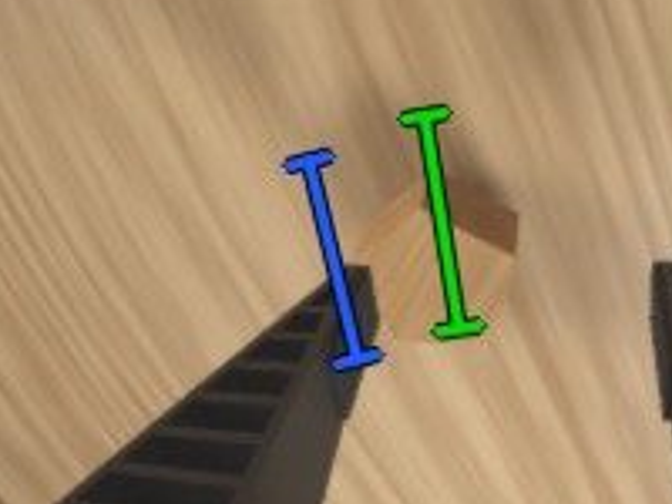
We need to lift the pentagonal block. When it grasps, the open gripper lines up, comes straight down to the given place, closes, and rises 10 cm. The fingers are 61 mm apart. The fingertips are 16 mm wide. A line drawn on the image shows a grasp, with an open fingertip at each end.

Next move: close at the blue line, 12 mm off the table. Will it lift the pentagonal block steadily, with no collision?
No.
